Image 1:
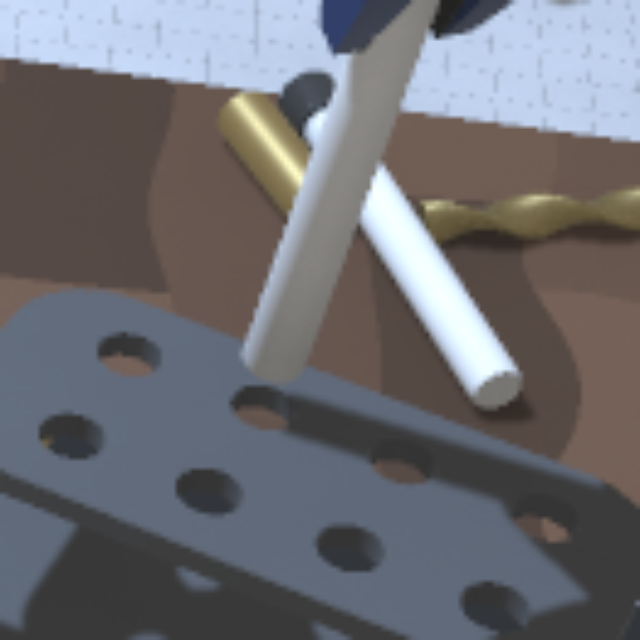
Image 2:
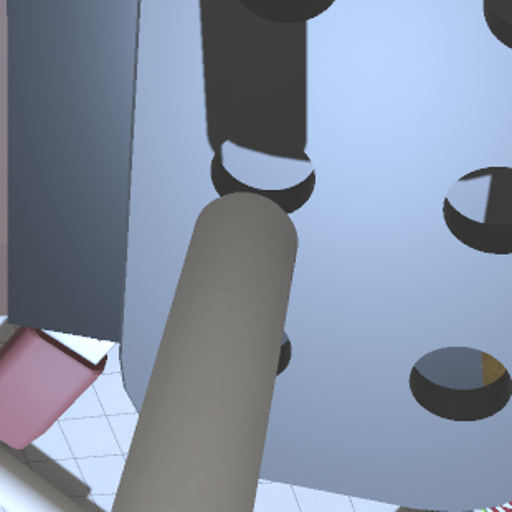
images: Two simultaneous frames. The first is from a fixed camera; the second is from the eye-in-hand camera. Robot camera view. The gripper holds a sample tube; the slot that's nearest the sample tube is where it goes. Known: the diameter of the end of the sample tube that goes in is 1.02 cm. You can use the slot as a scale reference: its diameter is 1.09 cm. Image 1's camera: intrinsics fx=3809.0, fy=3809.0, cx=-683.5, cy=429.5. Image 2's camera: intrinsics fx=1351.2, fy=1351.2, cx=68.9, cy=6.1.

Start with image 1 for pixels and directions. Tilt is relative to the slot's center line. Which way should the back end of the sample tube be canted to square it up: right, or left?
It should be canted left.

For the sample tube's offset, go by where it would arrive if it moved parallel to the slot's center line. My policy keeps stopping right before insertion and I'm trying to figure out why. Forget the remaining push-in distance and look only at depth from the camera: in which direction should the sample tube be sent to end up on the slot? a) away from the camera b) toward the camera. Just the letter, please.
b

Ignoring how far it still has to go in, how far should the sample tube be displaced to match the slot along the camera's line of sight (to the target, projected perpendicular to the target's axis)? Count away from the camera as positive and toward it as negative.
-1 mm

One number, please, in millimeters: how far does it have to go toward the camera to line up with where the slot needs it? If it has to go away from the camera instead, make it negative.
+1 mm
